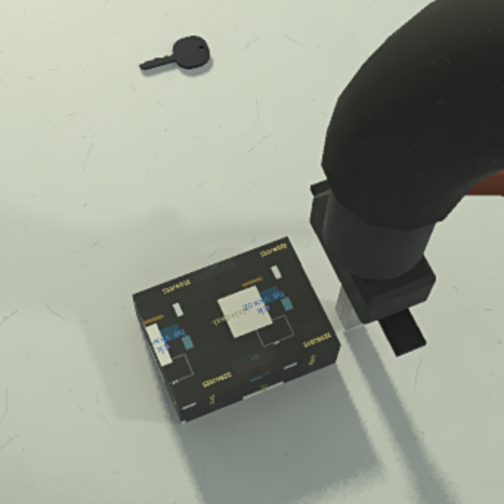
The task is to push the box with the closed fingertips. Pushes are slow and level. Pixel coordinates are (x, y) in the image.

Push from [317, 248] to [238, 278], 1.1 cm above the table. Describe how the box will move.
It slides, and turns counterclockwise by about 20° (seen from above).
